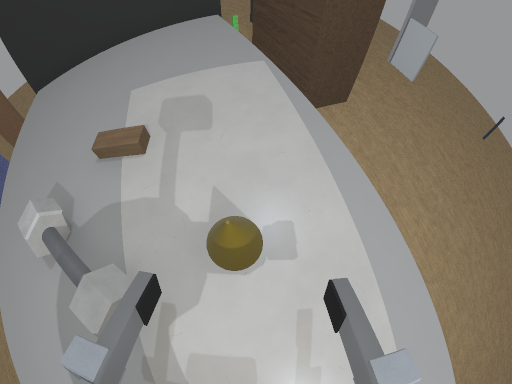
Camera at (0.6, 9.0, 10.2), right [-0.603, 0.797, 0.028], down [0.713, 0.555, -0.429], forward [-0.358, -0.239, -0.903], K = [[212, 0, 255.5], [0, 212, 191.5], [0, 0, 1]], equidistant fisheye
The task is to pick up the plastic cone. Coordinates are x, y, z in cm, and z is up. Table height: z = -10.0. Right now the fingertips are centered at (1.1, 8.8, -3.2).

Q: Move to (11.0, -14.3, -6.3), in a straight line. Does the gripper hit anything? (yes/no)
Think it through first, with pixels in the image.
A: Path of the gripper's tip: (241, 291) to (47, 205)
Height above the table: 6.8 cm to 3.7 cm
After 15.8 cm, a finger hits the dumbbell at (44, 215).
Answer: yes
